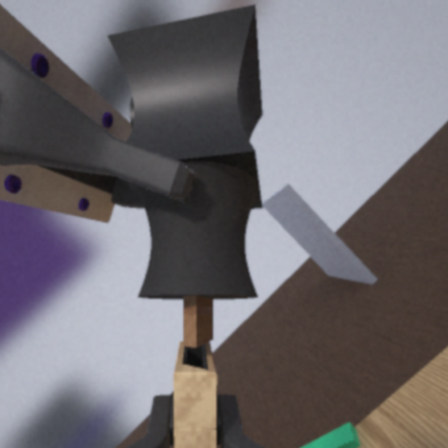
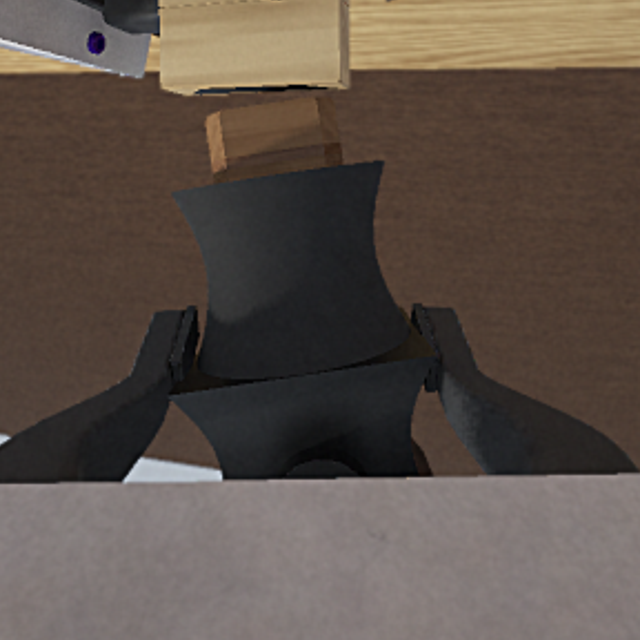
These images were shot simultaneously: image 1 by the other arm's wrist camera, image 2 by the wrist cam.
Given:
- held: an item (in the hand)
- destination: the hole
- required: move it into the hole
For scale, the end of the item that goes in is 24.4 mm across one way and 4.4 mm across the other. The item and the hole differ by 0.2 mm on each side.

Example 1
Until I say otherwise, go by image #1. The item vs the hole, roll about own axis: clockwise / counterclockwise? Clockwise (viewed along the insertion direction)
Clockwise
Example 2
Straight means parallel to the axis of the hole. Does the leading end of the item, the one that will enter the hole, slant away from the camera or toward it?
toward
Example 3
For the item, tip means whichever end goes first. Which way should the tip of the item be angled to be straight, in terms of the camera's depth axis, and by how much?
Away from the camera, 8°
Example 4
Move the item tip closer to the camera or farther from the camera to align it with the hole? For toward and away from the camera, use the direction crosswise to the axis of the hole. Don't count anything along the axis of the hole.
Closer
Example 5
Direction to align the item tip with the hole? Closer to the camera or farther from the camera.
Closer
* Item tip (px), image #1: [198, 343]
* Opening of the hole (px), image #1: [194, 354]
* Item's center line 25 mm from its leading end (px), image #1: [198, 257]
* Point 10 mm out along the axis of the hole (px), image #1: [194, 319]
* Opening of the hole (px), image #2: [256, 89]
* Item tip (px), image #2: [268, 105]
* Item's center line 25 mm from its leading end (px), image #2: [288, 240]
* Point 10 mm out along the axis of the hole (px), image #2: [257, 144]
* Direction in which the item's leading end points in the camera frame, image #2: [-0.15, -0.99, 0.00]
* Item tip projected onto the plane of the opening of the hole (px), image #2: [267, 89]
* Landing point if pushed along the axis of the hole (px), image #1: [198, 352]
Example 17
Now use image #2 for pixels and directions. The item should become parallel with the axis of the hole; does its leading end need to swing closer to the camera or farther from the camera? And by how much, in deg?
3 degrees closer
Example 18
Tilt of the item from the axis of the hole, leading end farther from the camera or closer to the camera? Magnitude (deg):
3 degrees farther
